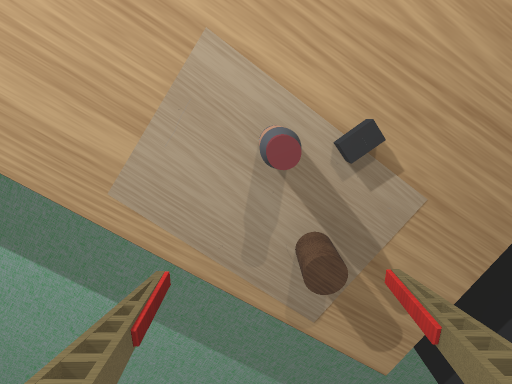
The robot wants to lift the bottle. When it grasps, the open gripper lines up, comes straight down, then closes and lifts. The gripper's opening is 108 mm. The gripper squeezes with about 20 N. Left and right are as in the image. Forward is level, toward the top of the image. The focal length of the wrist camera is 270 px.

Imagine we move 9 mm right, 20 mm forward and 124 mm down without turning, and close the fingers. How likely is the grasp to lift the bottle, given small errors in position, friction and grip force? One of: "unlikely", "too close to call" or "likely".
unlikely

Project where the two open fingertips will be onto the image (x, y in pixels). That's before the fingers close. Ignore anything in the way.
(219, 182) and (335, 181)

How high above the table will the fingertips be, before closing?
78 mm
